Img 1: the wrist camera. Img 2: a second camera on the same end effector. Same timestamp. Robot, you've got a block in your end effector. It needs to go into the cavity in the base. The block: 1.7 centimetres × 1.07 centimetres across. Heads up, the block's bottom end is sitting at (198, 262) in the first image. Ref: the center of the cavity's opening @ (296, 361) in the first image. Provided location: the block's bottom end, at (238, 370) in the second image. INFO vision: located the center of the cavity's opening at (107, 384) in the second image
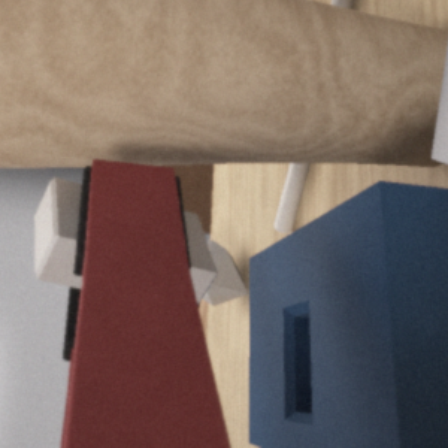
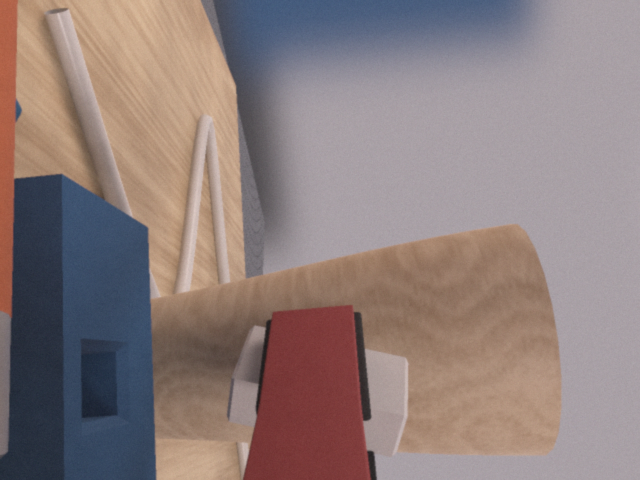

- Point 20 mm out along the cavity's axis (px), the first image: (194, 351)
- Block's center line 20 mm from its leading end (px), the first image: (107, 240)
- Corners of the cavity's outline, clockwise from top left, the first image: (286, 315), (306, 310), (309, 414), (287, 411)
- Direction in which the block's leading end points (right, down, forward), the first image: [0.91, 0.28, 0.29]
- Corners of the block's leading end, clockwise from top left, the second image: (249, 329), (245, 364), (226, 415), (231, 378)
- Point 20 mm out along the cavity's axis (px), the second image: (220, 374)
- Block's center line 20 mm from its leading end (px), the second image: (337, 392)
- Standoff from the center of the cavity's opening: 19.9 mm
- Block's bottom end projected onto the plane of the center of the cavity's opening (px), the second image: (140, 379)
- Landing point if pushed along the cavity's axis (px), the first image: (294, 272)

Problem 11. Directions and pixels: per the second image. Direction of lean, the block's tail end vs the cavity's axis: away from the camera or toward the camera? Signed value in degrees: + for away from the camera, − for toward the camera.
4

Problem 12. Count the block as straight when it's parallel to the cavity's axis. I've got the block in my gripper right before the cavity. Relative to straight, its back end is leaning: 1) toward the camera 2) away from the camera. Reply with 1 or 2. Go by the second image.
2

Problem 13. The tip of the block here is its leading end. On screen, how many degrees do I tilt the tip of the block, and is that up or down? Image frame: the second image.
17°, down

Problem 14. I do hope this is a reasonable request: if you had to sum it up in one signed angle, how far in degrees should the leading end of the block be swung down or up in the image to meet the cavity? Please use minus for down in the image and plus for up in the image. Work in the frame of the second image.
-17°

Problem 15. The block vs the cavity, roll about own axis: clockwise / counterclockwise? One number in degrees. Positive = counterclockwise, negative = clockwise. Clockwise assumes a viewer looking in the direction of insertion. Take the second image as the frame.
39

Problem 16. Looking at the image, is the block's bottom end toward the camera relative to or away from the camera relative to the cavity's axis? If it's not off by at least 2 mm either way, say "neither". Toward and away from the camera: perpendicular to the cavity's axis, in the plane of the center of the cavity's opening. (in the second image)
Away
